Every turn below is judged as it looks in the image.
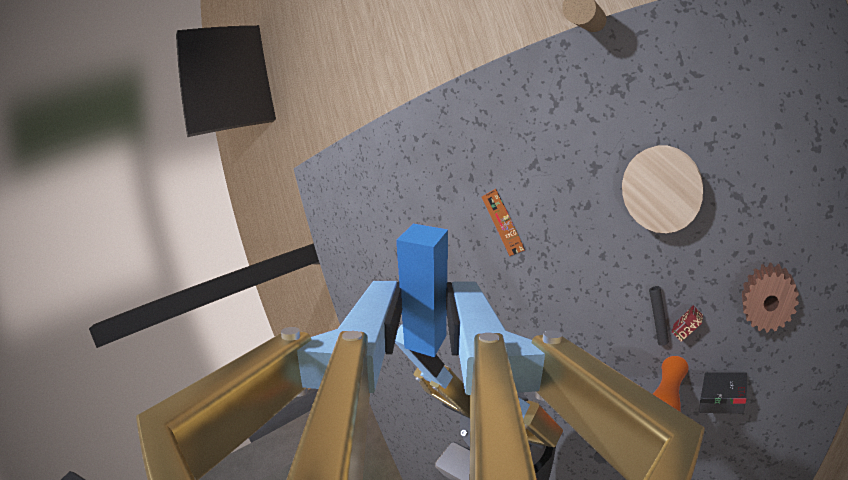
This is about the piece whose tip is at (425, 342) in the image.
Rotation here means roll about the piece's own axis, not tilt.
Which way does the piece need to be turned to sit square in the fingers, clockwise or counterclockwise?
counterclockwise
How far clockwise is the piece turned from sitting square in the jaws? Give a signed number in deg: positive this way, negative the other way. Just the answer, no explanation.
+22
